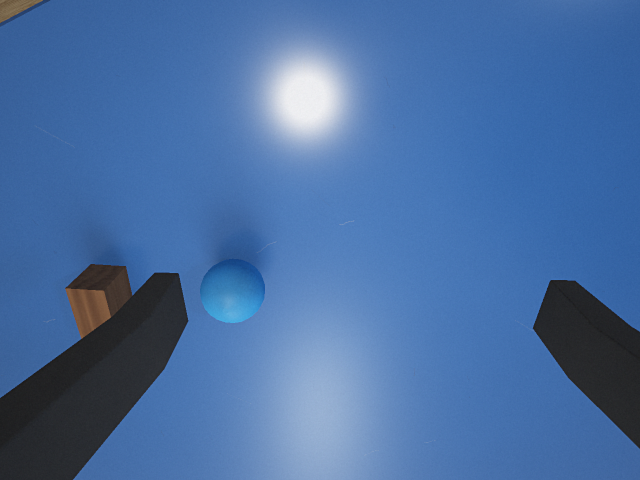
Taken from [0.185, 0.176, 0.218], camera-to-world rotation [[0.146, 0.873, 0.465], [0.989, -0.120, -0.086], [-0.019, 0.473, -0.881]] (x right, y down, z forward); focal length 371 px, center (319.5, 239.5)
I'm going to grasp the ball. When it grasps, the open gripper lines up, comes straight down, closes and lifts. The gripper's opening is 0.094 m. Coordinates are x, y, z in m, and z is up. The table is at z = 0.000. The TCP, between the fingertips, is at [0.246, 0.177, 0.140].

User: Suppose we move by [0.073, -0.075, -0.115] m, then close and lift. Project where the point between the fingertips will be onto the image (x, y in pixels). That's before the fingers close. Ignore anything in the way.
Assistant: [240, 293]

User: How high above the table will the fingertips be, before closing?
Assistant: 0.025 m

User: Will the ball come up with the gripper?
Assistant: Yes.
